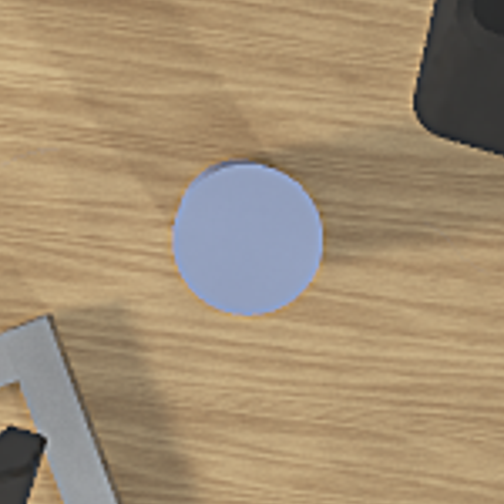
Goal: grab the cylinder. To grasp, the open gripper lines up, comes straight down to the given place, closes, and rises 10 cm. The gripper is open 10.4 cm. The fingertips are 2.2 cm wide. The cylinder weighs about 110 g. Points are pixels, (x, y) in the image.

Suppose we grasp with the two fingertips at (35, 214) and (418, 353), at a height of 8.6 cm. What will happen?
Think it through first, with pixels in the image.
Way in: clear.
The fingers overlap it by 2.8 cm from their tips.
Width at the pads: 3.4 cm
Once gripped, the pads press on it about 15° from head-on.
Weight: about 110 g
Center of mass: (242, 228), 1.2 cm horizontally from the middle of where it's gripped
The pads can hold that.
Answer: It's held firmly, and lifts cleanly.
